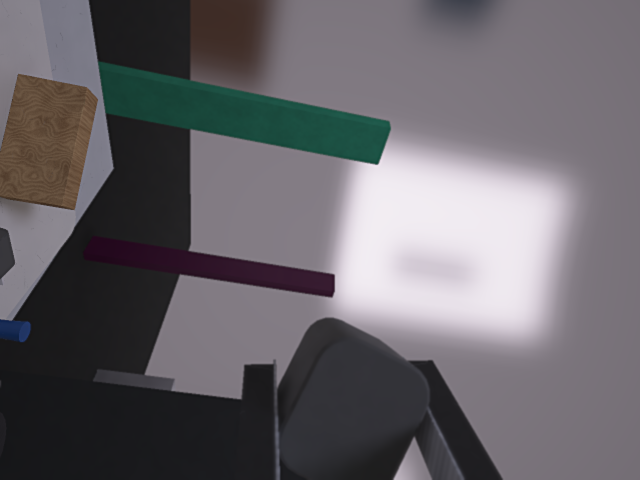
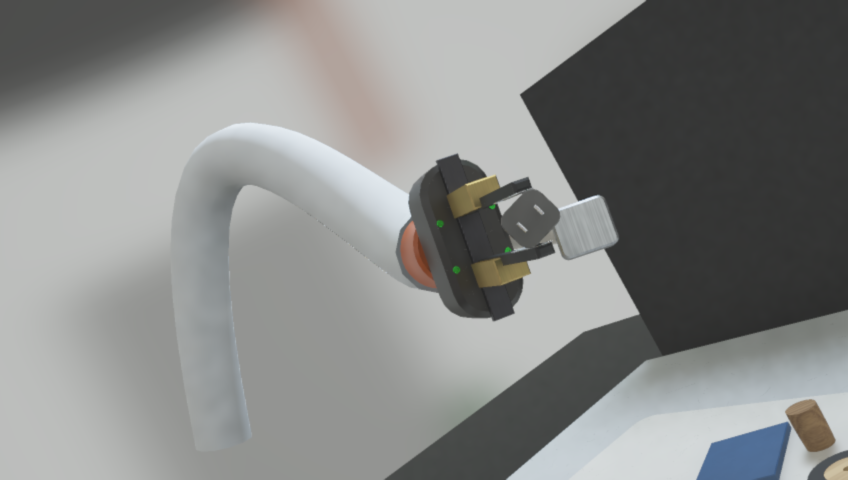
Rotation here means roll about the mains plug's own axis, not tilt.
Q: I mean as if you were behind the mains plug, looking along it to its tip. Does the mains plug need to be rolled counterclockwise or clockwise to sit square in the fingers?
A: counterclockwise

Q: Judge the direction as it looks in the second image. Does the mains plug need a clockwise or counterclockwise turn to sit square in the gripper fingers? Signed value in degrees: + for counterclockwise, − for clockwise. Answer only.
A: -27

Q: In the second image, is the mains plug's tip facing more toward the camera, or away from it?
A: toward

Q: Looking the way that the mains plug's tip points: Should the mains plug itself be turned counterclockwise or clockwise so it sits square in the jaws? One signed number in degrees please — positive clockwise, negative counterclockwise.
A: -27
